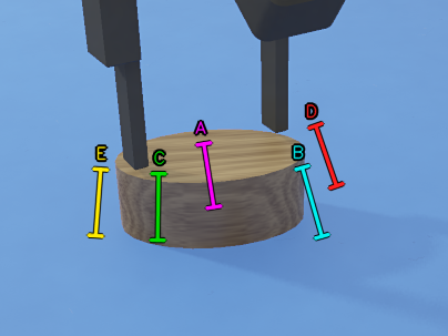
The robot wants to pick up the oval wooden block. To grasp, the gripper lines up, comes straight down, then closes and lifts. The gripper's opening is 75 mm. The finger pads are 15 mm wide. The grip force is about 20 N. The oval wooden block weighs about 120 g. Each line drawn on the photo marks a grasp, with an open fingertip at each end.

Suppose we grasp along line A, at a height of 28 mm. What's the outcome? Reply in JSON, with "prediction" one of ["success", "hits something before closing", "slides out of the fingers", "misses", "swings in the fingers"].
{"prediction": "success"}
